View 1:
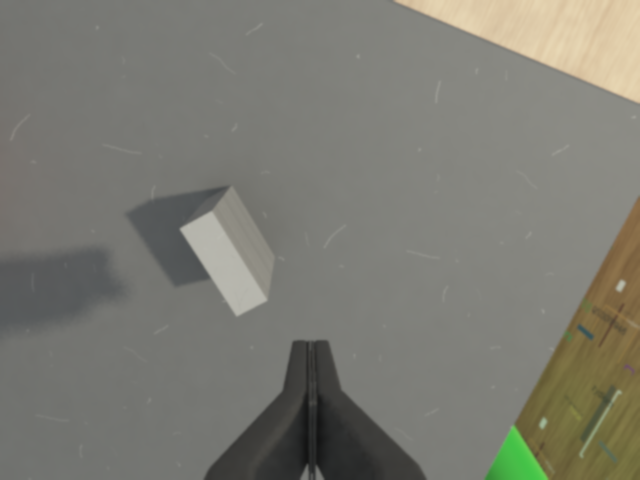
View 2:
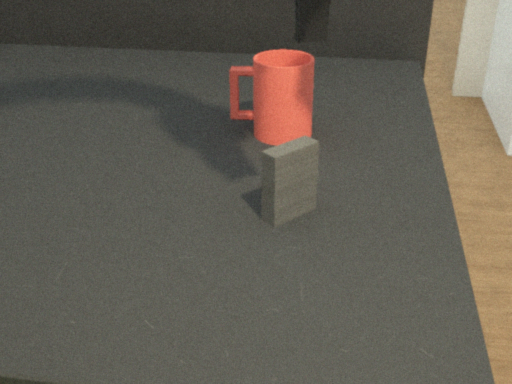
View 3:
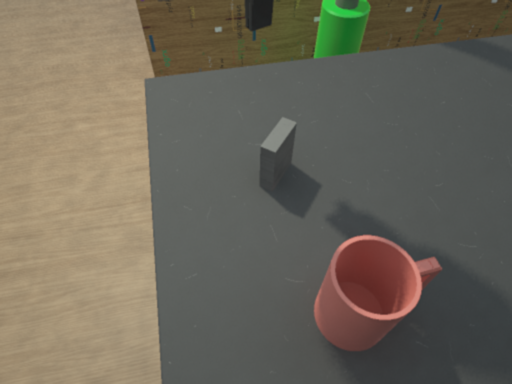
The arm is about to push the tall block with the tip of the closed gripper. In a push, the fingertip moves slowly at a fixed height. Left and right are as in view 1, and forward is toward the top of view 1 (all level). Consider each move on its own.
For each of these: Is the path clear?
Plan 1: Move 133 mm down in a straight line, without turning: Yes
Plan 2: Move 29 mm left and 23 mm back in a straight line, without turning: Yes
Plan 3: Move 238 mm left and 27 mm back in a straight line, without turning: Yes
